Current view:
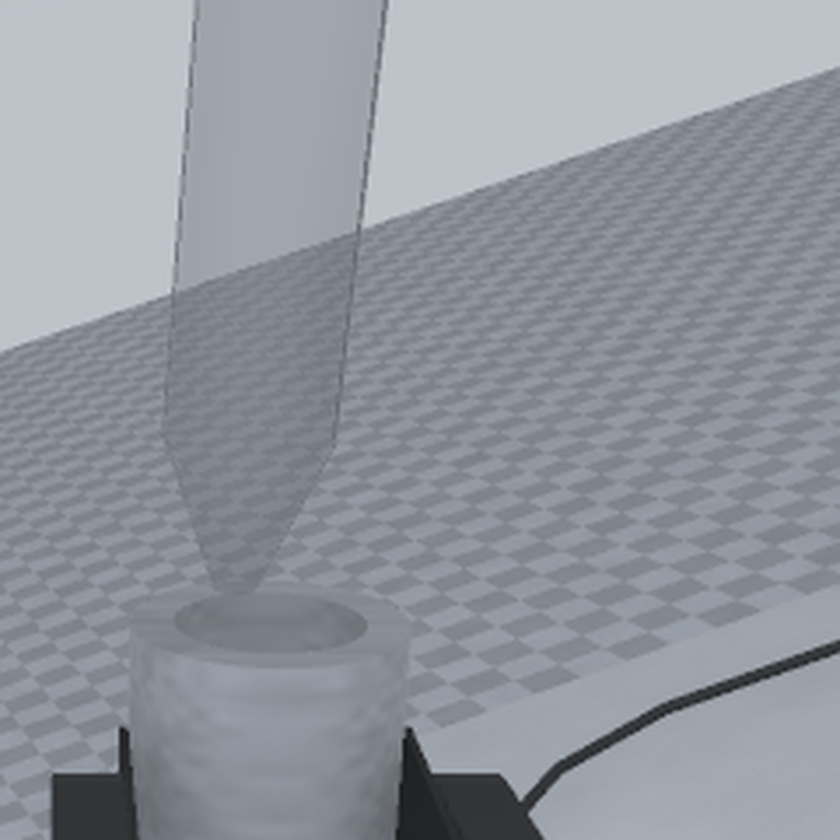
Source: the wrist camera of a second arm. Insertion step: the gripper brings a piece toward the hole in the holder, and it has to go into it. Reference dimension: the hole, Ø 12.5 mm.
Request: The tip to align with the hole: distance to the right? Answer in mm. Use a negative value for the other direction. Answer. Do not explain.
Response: 2
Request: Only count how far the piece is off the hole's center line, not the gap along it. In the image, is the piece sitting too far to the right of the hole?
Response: No
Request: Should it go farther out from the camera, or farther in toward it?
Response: Farther out from the camera, 3 mm.
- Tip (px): (233, 588)
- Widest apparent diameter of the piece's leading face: 43 px
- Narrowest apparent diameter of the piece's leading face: 13 px
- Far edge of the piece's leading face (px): (234, 581)
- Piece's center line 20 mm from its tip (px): (265, 260)
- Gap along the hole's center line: 3 mm
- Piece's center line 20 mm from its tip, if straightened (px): (247, 258)
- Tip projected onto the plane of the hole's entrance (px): (231, 633)
